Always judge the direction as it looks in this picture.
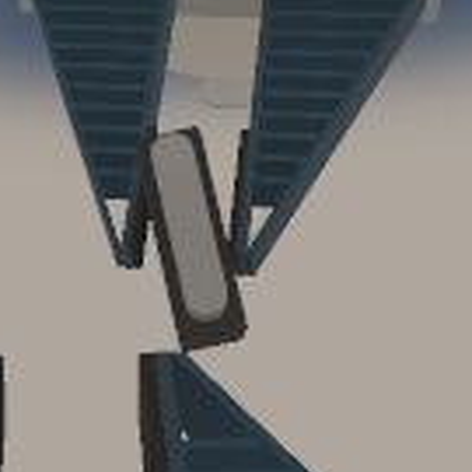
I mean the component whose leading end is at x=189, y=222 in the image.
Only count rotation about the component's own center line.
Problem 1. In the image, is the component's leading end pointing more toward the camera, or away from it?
Toward

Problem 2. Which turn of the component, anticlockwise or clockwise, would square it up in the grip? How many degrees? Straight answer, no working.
Clockwise, 18 degrees

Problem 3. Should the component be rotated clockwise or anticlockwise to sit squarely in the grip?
Clockwise
